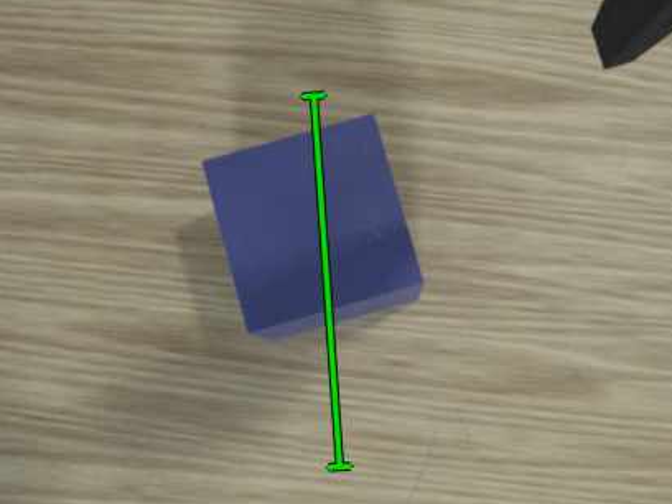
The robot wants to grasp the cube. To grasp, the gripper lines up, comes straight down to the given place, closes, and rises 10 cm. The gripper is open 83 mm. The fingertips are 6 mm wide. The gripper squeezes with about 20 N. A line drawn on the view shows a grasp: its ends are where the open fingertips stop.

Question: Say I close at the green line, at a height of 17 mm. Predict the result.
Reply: It's held firmly, and lifts cleanly.
